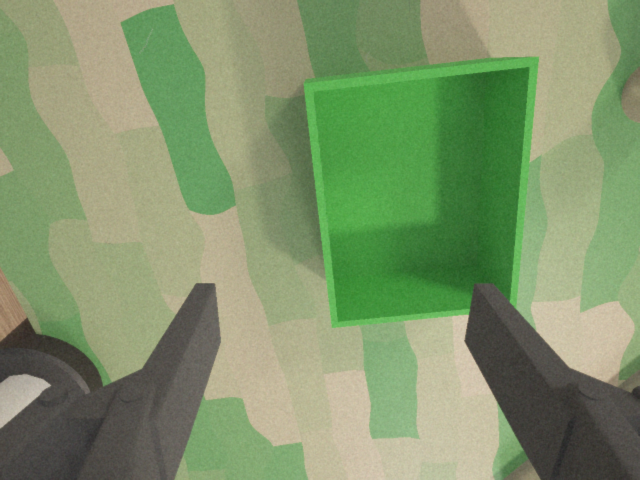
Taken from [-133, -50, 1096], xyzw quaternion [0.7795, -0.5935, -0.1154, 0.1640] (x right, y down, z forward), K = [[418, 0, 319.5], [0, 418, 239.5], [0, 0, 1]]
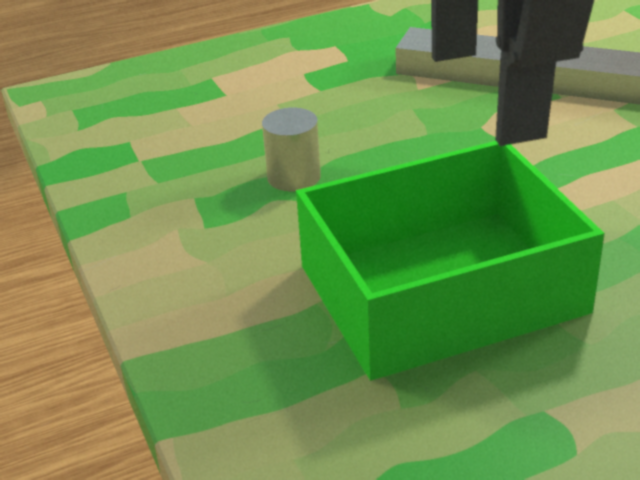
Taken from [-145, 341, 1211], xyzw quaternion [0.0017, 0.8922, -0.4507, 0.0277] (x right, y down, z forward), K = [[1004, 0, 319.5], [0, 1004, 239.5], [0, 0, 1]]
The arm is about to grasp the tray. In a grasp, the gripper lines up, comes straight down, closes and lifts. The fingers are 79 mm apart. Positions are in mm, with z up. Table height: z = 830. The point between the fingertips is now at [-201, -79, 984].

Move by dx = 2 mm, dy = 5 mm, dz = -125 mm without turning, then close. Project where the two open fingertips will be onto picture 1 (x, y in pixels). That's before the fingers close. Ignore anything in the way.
[254, 190] and [389, 191]

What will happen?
It's held firmly, and lifts cleanly.

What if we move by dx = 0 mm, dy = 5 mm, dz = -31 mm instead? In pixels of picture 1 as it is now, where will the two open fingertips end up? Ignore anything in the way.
[223, 266] and [430, 266]

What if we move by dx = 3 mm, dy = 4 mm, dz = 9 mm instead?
[200, 320] and [471, 320]

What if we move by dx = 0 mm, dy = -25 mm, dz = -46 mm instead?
[300, 266] and [487, 267]

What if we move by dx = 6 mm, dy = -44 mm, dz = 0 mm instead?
[357, 329] and [600, 328]

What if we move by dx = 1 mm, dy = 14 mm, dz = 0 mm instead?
[172, 301] and [426, 302]

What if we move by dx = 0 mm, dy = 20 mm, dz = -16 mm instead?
[169, 275] and [399, 275]

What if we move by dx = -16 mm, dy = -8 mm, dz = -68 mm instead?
[259, 267] and [423, 267]

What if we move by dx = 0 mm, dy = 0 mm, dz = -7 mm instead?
[222, 301] and [461, 301]
